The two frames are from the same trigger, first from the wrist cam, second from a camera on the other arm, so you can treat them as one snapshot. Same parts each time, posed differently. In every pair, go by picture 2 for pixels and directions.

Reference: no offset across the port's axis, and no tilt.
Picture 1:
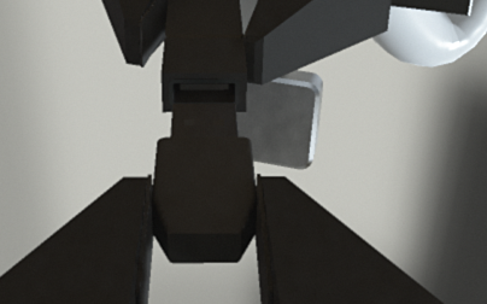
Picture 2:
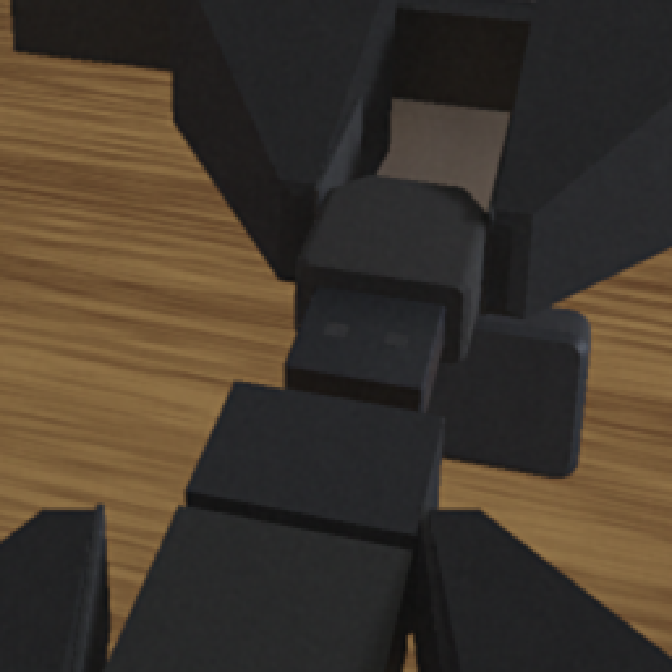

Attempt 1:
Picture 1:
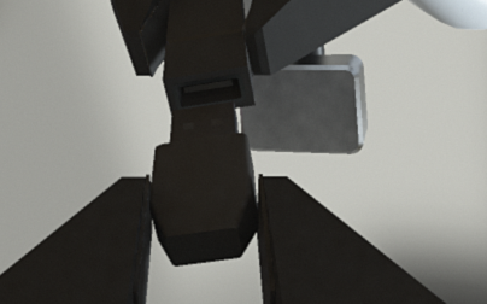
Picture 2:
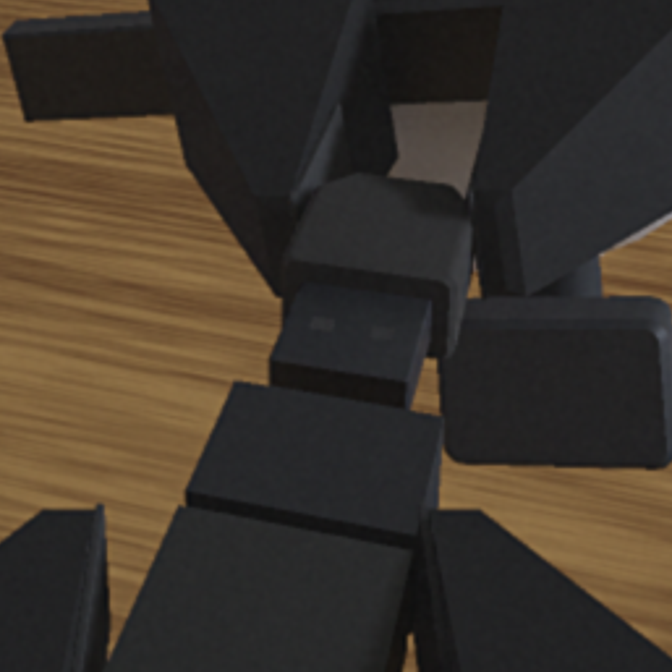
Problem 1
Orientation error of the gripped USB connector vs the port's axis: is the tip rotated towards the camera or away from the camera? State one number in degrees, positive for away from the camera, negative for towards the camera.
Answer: -1
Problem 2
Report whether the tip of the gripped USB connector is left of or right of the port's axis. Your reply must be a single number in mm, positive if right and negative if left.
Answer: -1.3
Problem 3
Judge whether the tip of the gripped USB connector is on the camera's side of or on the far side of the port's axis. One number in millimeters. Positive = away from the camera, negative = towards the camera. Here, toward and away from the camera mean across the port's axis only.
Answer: -0.9
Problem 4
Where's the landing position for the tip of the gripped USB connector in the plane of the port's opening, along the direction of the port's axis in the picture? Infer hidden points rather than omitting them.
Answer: [323, 431]

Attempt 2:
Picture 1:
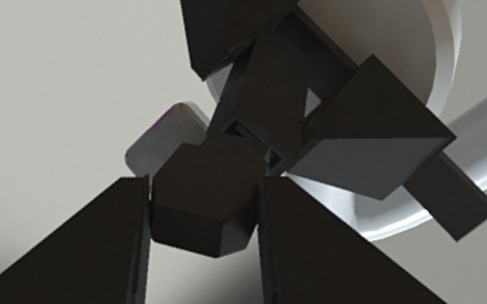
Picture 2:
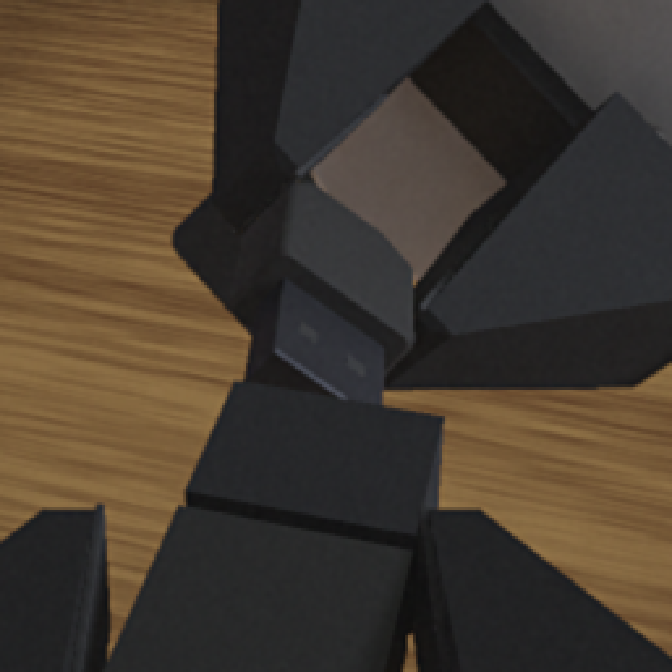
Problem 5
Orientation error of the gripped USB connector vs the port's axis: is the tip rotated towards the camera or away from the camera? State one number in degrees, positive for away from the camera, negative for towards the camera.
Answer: -6
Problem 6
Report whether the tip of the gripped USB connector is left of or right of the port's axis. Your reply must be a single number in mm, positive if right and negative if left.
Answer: -2.9
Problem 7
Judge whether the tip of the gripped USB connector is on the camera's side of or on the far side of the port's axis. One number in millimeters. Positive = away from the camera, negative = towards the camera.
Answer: 3.0
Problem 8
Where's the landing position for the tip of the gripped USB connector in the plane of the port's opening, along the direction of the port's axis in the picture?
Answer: [293, 458]
